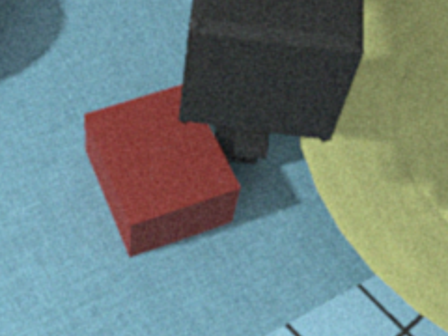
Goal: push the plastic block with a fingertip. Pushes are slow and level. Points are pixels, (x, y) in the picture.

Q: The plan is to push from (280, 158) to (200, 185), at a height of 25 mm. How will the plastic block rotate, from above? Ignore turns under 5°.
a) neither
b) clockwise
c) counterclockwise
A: b
